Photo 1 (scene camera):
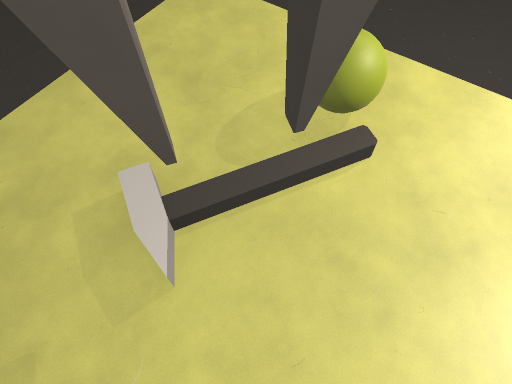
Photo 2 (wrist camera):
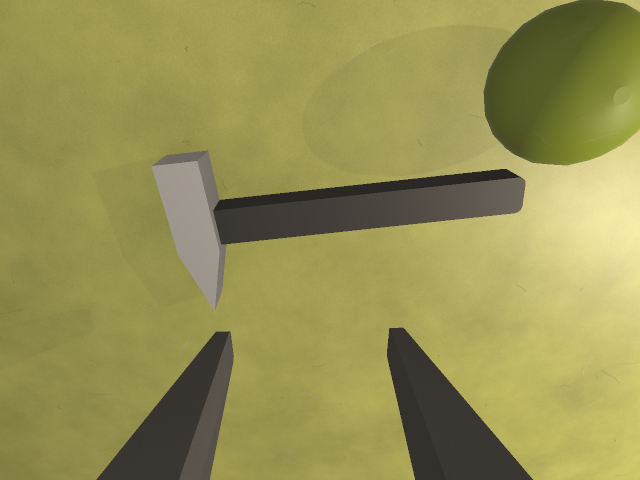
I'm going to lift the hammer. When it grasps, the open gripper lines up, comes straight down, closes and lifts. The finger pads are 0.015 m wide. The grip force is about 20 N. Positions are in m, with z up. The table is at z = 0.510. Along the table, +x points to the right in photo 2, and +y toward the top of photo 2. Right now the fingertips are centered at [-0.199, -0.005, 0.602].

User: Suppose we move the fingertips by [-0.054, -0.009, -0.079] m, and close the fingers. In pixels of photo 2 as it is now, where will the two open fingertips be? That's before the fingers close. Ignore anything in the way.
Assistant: [163, 264] and [267, 263]

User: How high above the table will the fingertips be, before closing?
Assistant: 0.013 m

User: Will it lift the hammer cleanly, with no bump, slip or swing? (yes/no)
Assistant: yes

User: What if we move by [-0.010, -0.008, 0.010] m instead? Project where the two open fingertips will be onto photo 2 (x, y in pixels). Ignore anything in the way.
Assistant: [200, 380] and [363, 376]

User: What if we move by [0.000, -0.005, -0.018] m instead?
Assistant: [240, 324] and [379, 321]

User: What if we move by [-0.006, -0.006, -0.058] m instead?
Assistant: [240, 278] and [353, 276]
